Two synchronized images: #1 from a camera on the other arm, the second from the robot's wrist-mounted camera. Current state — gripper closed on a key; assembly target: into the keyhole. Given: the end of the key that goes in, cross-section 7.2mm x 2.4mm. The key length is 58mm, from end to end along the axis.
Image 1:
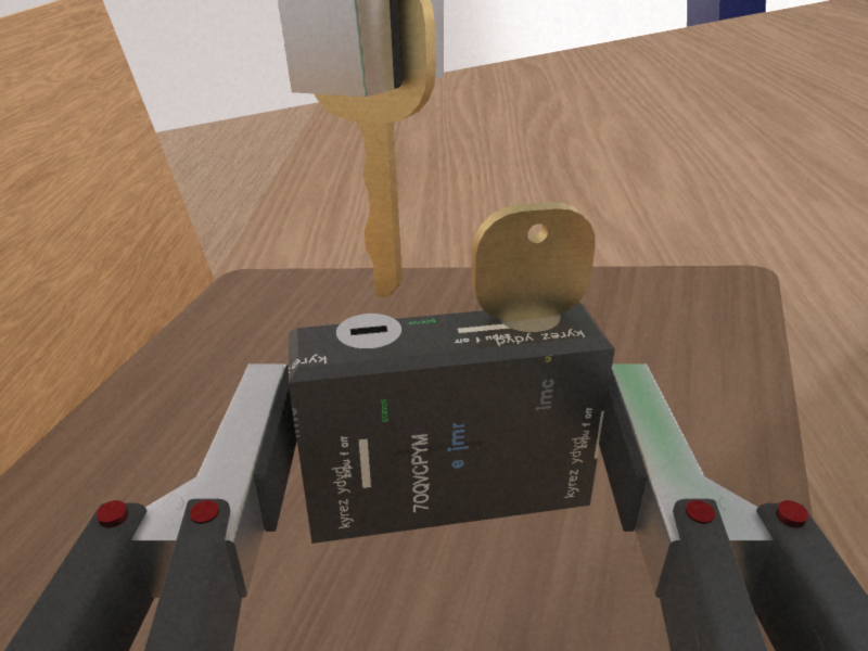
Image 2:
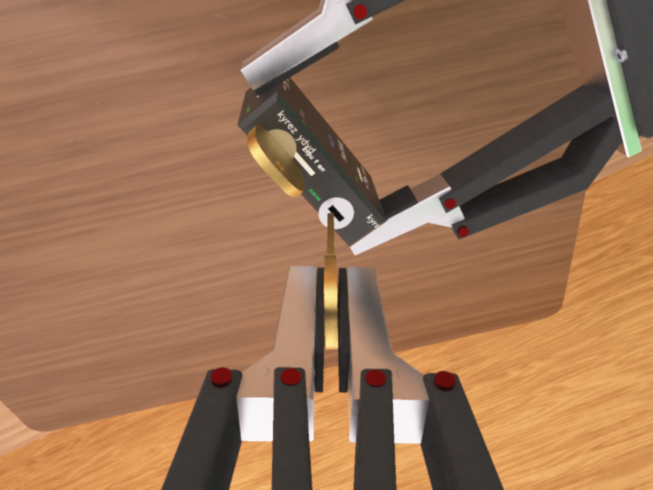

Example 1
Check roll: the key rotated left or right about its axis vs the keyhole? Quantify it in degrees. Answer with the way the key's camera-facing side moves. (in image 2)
Right, 37 degrees
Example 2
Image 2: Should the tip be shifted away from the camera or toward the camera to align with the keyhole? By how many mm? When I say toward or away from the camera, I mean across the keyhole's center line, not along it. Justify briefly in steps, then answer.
Image 2: tip at [330, 217], keyhole at [336, 213]
Image 1: tip at [384, 294], keyhole at [368, 330]
Let g be the gap along the axis, d the offset away from image 2's camera, and s the offset to the right in image 2
s ≈ -2.2 mm
In image 2 it looks 1.0 mm out along the axis: 0.47 g + 0.88 d + 0.01 s = 1.0
In image 1 it looks 6.8 mm out along the axis: 0.85 g + 0.24 d - 0.48 s = 6.8
Solving: g = 7.6 mm, d = -2.9 mm
Final answer: Away, 2.9 mm
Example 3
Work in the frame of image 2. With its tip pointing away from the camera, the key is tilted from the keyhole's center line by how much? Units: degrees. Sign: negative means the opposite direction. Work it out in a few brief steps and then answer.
Tip at [330, 217]
50 mm back along its center line: [331, 310]
If it were straight, that would be at [344, 301]
The difference has a component of 8.0 px away from the camera
At about 2.85 px/mm, that's 8.0 / 2.85 = 2.8 mm
Its tail end leans asin(2.8 / 50) = 3° that way, so its tip points toward the camera
Final answer: -3
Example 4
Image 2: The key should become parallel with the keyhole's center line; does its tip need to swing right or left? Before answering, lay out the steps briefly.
Tip at [330, 217]
50 mm back along its center line: [331, 310]
If it were straight, that would be at [344, 301]
The difference has a component of 14.2 px left
At about 3.57 px/mm, that's 14.2 / 3.57 = 4.0 mm
Its tail end leans asin(4.0 / 50) = 5° that way, so its tip points right
Final answer: Left
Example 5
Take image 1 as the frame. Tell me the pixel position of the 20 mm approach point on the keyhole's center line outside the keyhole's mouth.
[363, 240]
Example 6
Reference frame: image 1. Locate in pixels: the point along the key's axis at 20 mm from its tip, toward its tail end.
[377, 196]
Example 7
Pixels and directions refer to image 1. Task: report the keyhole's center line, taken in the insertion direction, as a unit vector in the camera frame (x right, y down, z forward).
[0.01, 0.85, 0.53]
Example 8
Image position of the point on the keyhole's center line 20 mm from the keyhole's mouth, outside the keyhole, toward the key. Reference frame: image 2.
[341, 240]
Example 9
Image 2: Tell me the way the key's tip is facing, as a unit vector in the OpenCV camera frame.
[0.00, -0.57, 0.82]
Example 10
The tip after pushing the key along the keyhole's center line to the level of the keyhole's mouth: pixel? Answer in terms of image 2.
[329, 207]
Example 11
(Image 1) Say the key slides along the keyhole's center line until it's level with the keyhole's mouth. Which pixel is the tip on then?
[386, 327]
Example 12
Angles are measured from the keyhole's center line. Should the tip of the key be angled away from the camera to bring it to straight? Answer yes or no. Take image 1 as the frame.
yes
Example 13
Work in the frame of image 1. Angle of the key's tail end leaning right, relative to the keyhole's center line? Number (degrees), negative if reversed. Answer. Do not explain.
-1
